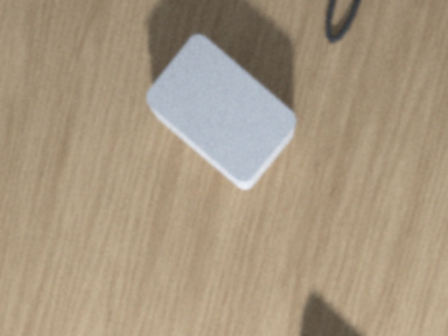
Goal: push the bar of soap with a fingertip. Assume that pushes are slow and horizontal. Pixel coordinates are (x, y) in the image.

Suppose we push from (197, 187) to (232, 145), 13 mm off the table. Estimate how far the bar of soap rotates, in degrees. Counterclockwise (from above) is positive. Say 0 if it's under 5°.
26
